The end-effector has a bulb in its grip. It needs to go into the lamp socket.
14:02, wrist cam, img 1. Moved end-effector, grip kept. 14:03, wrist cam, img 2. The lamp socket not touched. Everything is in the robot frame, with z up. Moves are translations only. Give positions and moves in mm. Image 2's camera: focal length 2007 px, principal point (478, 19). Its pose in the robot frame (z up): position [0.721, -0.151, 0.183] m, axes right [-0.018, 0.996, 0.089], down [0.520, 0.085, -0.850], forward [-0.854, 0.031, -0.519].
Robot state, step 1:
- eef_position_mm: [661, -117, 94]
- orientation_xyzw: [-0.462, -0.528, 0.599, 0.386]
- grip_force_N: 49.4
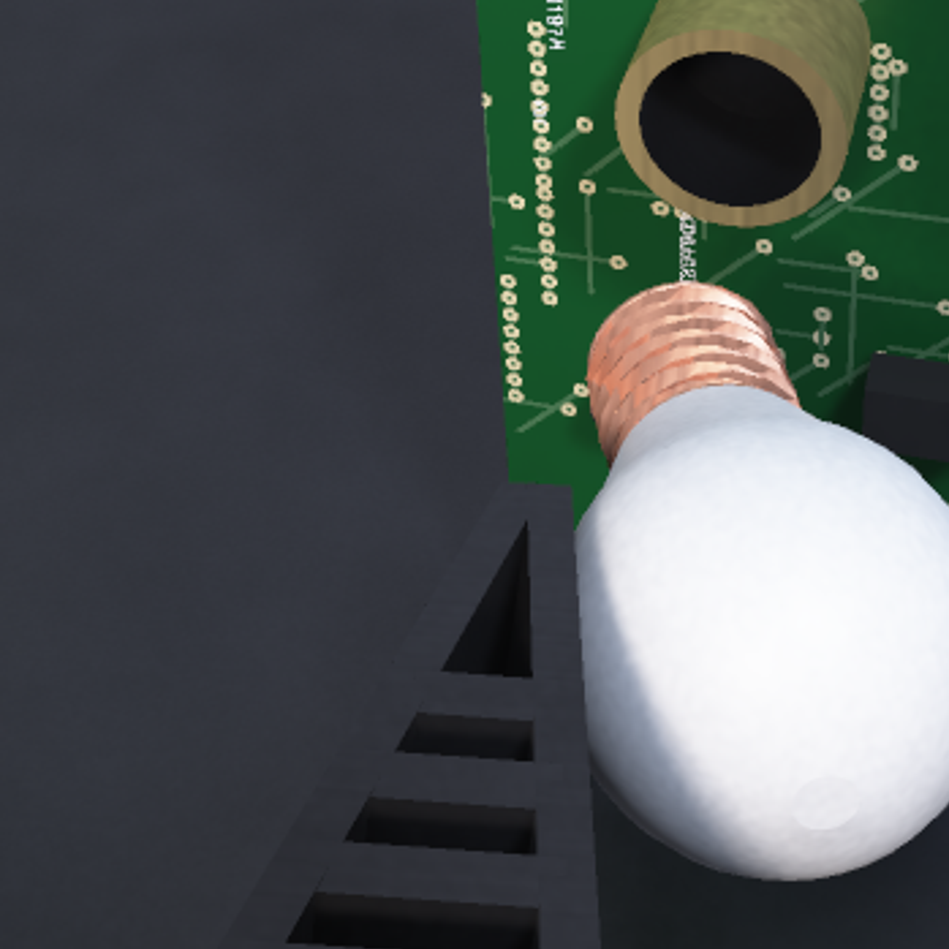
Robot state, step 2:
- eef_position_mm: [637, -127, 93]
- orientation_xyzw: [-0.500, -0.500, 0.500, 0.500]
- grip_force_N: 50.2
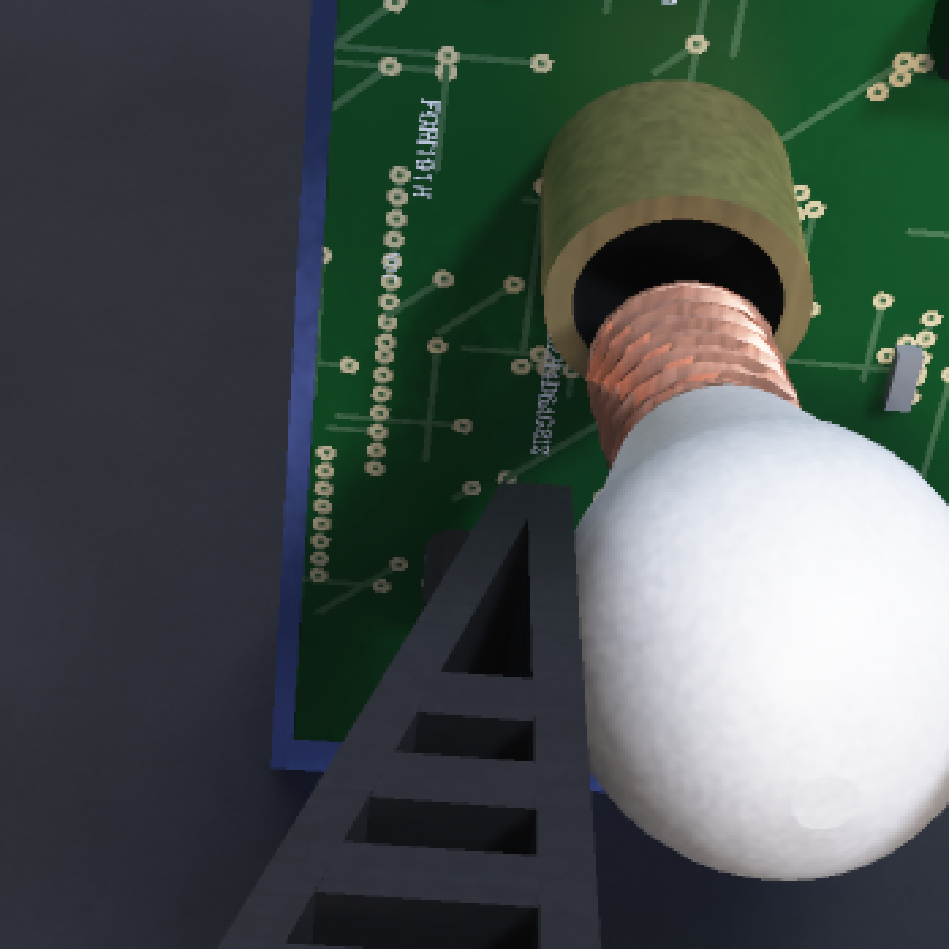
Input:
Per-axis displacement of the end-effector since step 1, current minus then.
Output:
[-24, -10, -1]
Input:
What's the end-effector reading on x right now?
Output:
637 mm
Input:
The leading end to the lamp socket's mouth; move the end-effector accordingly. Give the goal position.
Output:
[633, -127, 95]
